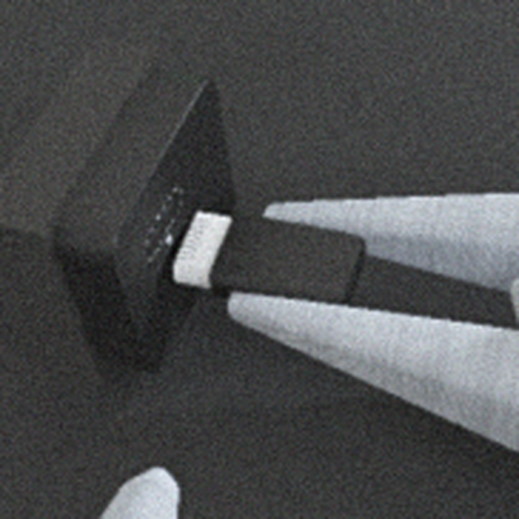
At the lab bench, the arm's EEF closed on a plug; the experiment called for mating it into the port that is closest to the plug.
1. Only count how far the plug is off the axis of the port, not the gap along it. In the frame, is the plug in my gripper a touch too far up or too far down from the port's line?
up
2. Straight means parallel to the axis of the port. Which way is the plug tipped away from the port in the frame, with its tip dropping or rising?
dropping
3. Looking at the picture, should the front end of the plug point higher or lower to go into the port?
higher
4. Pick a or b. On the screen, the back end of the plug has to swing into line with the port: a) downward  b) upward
a
